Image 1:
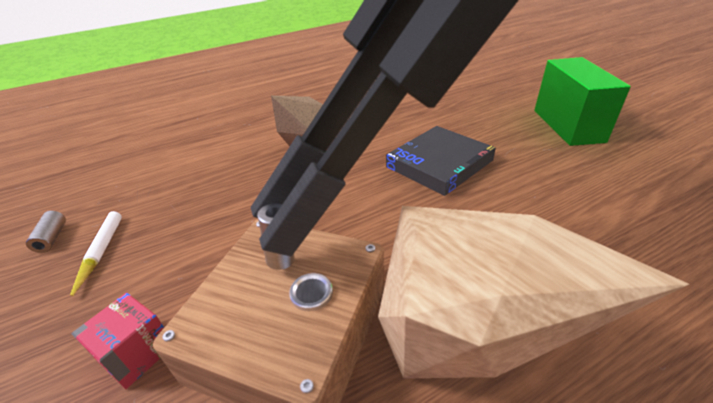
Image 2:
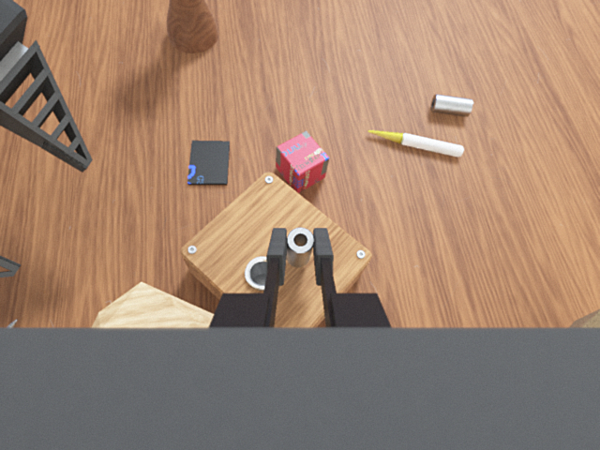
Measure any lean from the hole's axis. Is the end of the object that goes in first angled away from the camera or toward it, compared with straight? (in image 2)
away

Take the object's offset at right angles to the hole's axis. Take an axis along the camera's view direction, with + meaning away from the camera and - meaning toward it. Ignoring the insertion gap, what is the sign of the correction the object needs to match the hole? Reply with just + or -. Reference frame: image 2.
-

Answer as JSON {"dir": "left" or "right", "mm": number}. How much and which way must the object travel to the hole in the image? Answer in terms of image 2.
{"dir": "left", "mm": 17.1}

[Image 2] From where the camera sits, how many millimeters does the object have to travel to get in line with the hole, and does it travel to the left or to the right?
17.1 mm, to the left
